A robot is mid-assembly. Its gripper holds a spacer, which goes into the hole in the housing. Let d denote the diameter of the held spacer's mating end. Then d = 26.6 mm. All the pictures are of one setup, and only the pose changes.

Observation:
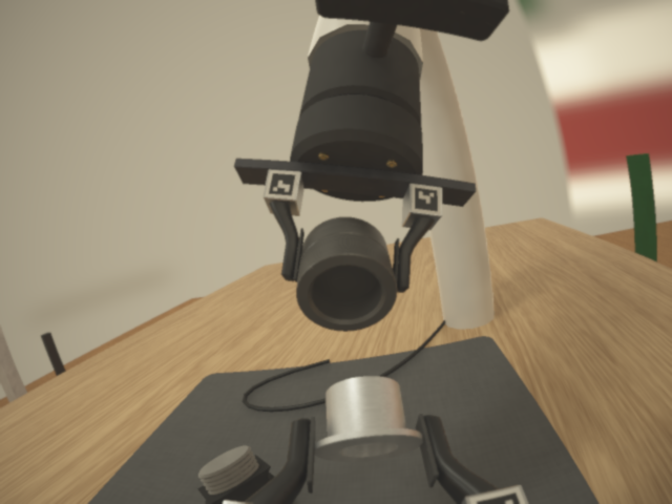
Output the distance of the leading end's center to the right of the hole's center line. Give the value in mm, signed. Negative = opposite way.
+4.2

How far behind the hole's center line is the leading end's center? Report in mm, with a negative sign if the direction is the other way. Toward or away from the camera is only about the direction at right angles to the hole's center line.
+5.7

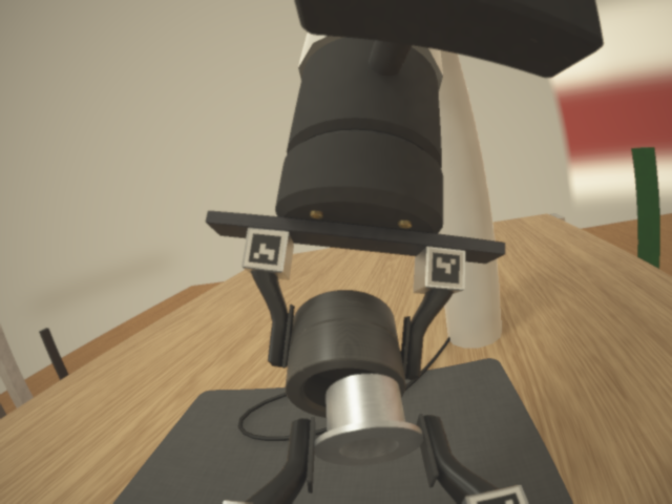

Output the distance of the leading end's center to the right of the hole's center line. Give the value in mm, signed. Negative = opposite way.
+6.3

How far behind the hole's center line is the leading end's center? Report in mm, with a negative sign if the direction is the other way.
-4.9

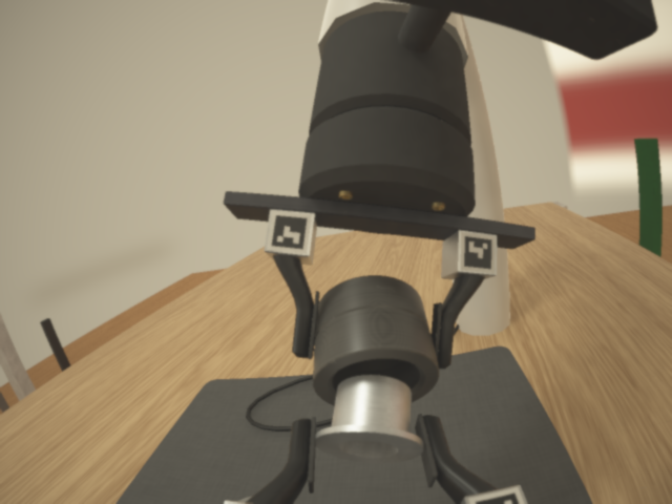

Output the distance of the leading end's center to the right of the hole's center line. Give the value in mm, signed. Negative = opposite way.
-1.2

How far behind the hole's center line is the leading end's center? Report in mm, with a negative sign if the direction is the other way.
+1.8

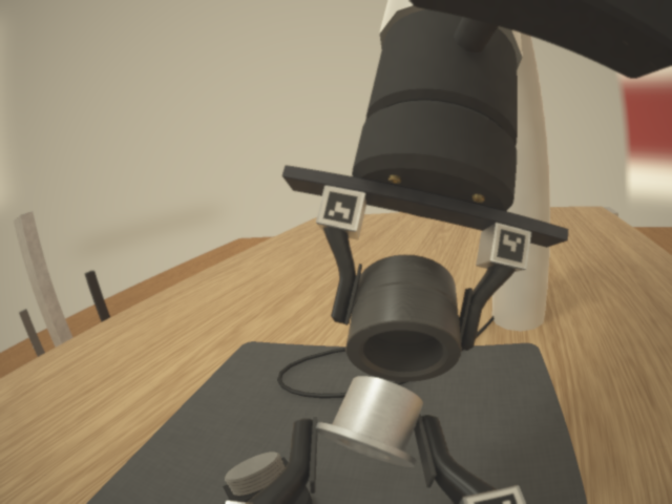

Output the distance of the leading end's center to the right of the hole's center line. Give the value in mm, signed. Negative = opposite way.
-4.7

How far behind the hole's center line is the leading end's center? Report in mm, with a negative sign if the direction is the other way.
-3.8

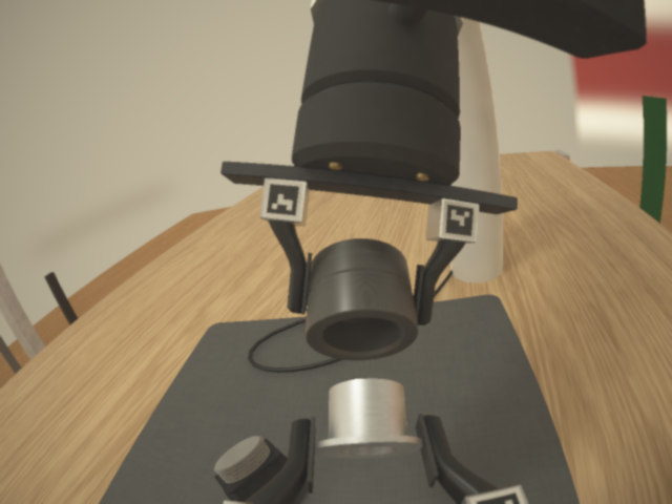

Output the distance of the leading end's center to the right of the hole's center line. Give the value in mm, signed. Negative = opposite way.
+0.7

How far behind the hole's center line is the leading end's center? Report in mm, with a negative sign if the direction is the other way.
-5.8

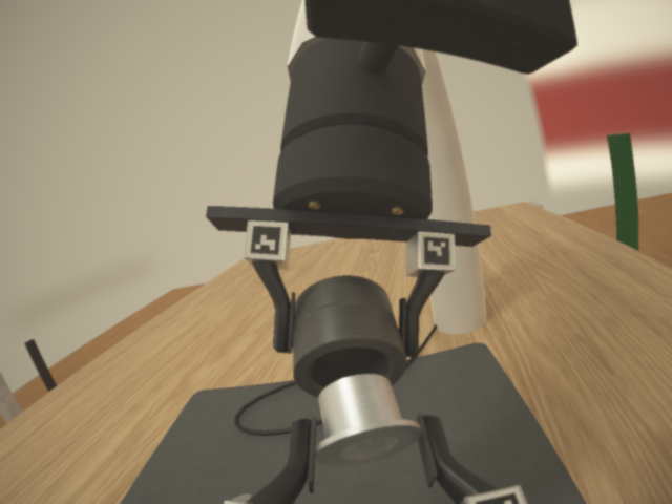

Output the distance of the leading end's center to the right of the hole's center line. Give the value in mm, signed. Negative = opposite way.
+0.6

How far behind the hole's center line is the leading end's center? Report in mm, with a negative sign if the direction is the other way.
-6.3

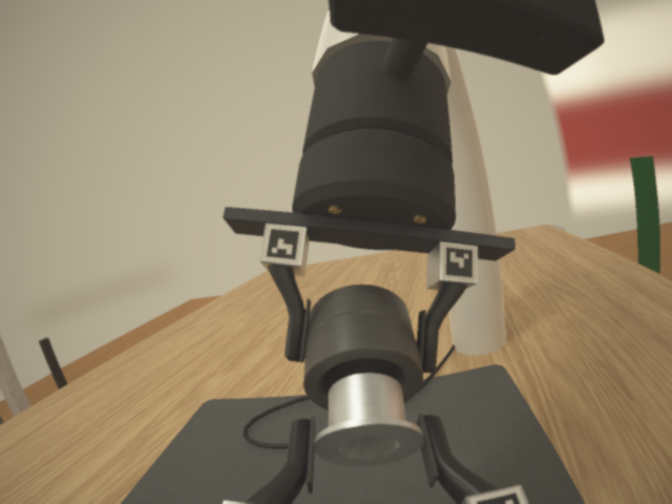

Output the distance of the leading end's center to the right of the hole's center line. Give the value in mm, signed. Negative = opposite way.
+0.4

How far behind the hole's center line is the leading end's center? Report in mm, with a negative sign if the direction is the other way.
-2.6

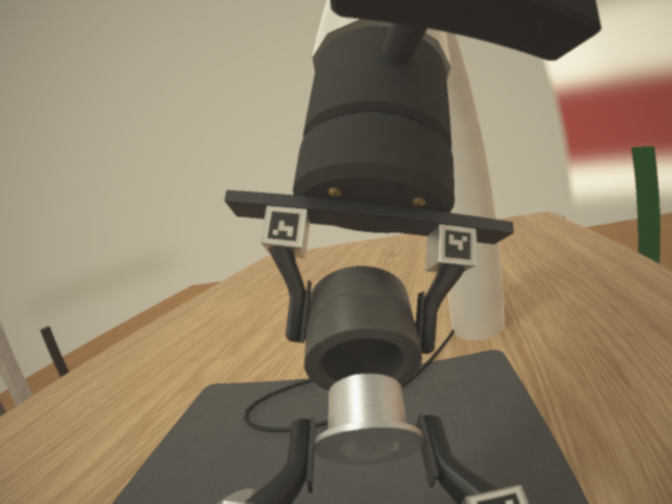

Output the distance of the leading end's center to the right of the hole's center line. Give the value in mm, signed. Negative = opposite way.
0.0

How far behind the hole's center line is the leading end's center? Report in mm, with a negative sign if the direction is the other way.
0.0
